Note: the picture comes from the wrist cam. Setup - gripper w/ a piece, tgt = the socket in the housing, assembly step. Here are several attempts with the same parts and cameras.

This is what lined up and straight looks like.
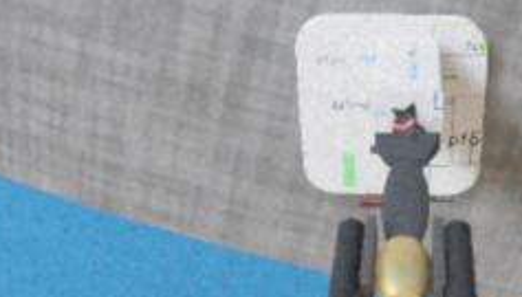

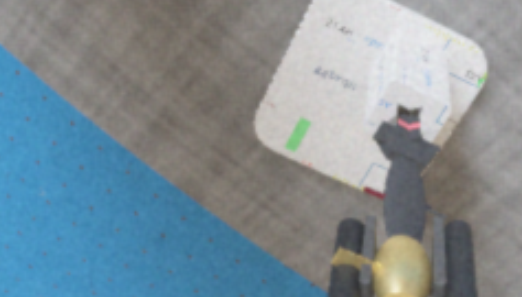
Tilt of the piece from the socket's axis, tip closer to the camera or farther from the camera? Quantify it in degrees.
0°
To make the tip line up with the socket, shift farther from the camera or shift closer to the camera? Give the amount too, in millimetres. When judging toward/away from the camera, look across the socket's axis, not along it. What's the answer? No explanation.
0.0 mm
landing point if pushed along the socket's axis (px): (407, 119)
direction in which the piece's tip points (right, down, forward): [0.04, -0.38, 0.92]
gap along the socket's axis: 0.2 mm

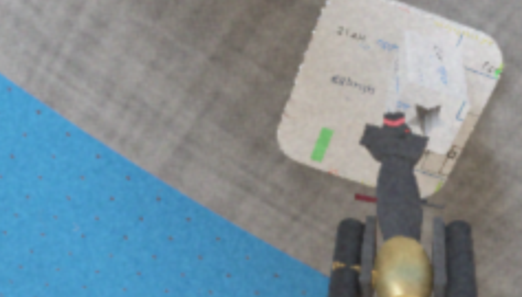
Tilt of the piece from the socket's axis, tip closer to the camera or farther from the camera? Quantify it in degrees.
1° closer
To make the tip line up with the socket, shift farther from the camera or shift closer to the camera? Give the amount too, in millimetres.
1.3 mm farther
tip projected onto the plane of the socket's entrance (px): (394, 115)
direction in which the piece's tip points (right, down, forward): [-0.03, -0.40, 0.91]
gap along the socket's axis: 0.5 mm

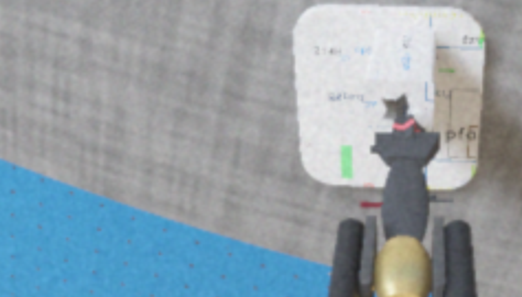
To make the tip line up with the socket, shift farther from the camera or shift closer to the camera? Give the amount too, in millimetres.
2.3 mm closer
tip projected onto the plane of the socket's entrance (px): (407, 118)
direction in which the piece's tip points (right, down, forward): [0.03, -0.39, 0.92]
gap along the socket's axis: 0.7 mm

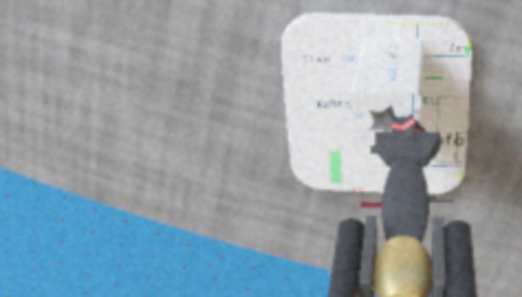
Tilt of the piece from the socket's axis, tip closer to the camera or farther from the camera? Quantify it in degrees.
1° farther
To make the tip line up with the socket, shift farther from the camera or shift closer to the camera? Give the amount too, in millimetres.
1.4 mm farther
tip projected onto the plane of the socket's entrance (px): (407, 119)
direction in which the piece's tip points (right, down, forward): [0.03, -0.39, 0.92]
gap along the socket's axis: 0.2 mm

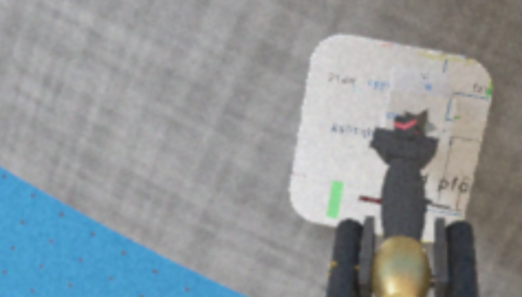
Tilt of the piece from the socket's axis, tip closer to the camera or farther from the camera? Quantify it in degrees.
15° closer
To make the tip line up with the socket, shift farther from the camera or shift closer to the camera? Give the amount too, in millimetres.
3.2 mm farther
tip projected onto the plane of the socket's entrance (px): (406, 115)
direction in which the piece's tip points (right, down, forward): [0.03, -0.39, 0.92]
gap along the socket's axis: 4.6 mm

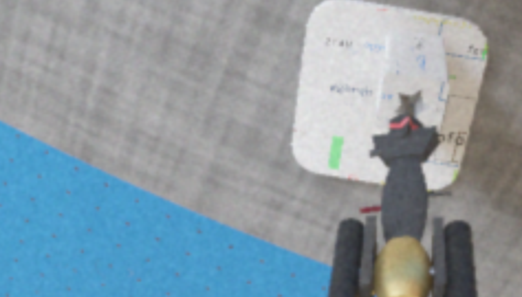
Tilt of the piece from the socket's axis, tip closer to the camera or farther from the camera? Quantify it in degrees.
3° closer
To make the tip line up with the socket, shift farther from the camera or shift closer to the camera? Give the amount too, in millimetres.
2.0 mm farther
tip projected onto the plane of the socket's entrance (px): (406, 99)
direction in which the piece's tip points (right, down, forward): [0.03, -0.40, 0.92]
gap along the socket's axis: 10.5 mm

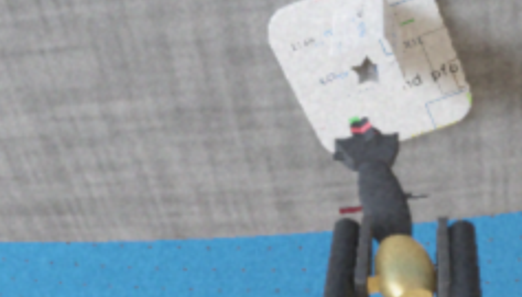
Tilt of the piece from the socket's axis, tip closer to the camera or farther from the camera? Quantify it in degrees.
4° farther
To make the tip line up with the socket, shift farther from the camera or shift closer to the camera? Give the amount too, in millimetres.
0.1 mm farther
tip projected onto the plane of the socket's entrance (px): (361, 71)
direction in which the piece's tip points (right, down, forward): [-0.18, -0.36, 0.91]
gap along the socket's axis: 28.2 mm
